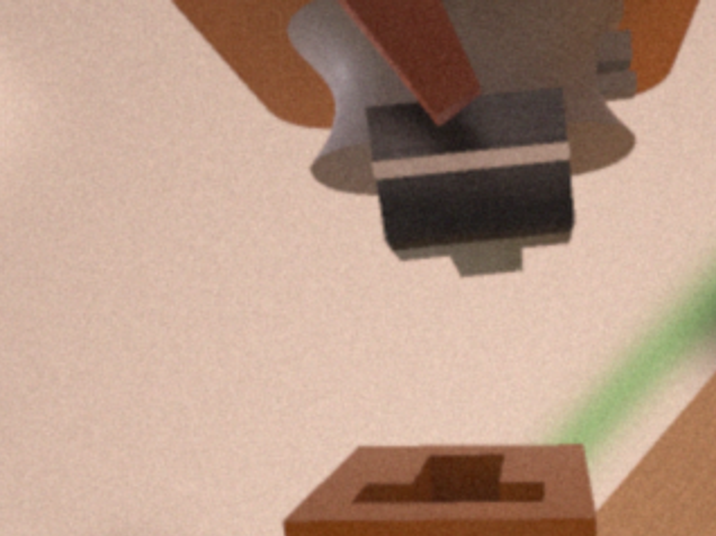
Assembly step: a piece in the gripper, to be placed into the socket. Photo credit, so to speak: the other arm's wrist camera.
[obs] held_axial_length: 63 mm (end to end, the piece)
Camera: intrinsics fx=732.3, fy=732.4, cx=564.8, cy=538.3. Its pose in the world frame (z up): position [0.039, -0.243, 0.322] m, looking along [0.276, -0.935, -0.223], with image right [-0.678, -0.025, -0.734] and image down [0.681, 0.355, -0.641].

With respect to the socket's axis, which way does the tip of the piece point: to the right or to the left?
Right
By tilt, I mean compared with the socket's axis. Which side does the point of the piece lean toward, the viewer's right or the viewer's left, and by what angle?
The viewer's right, 5°
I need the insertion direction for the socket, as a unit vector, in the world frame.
[0.73, 0.00, -0.68]
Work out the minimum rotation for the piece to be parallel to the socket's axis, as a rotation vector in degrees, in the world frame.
[-7, -6, -8]
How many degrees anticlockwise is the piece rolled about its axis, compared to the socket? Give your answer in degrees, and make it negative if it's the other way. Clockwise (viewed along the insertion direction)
+2
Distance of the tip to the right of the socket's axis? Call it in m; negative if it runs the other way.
+0.005
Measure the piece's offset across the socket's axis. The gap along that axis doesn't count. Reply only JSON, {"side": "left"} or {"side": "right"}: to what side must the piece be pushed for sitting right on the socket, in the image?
{"side": "left"}
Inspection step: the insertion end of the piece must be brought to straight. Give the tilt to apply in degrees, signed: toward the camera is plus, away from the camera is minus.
-11°
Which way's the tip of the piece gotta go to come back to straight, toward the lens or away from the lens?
Away
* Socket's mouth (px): (458, 475)
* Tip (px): (487, 259)
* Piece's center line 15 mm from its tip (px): (470, 119)
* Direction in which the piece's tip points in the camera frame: [0.11, 0.98, 0.18]
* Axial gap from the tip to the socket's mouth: 0.026 m
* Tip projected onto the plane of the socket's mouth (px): (495, 474)
